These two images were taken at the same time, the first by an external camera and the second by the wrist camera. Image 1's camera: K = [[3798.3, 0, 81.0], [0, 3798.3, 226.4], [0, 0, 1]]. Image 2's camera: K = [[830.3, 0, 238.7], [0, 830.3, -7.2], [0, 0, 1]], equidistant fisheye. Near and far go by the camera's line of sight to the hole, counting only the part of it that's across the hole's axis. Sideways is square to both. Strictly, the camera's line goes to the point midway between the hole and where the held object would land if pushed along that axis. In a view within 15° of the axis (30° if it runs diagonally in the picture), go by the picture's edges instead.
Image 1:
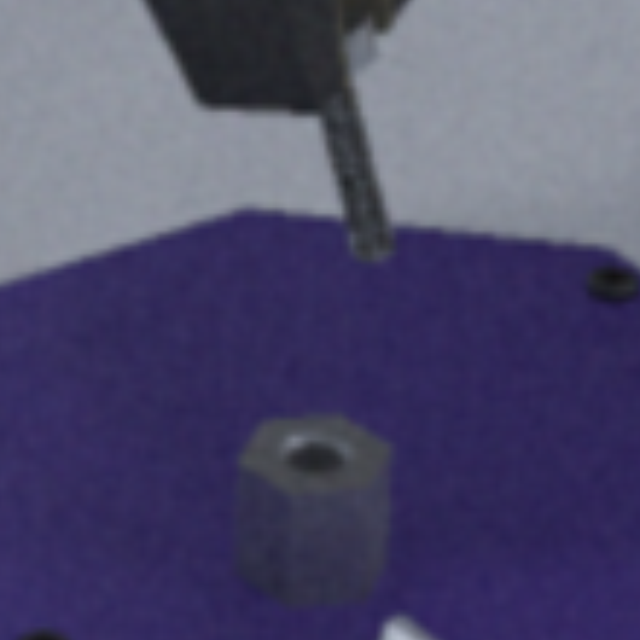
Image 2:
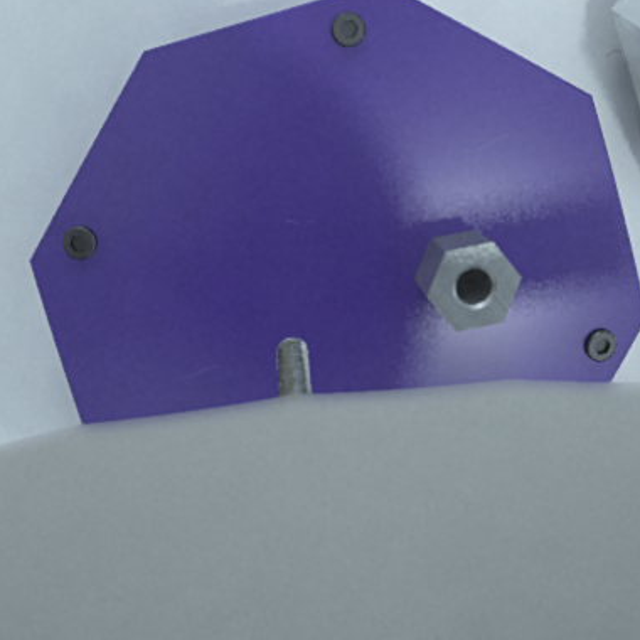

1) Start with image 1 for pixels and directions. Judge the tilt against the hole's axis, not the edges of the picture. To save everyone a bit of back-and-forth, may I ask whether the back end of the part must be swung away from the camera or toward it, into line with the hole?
Toward
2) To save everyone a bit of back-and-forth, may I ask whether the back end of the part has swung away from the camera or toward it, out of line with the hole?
Away
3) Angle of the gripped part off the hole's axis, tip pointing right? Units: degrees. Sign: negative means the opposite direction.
15
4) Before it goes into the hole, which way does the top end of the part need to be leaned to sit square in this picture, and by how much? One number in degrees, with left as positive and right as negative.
-15°
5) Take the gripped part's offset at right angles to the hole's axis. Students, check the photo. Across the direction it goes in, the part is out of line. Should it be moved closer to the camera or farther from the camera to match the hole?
Closer
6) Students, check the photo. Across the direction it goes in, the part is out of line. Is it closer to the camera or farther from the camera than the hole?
Farther
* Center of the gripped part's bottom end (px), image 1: (375, 253)
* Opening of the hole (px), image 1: (314, 453)
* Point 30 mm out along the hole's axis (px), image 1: (323, 142)
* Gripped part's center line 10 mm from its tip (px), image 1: (349, 153)
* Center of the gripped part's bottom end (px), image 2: (292, 349)
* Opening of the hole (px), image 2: (474, 287)
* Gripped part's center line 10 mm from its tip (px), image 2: (294, 393)
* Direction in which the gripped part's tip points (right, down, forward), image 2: [0.03, -0.14, 0.99]
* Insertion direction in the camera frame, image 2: [0.06, 0.14, 0.99]
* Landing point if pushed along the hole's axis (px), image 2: (292, 338)
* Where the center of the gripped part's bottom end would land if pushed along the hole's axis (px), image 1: (373, 305)
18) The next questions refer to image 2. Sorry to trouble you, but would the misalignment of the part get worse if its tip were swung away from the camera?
No
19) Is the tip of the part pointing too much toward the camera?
Yes
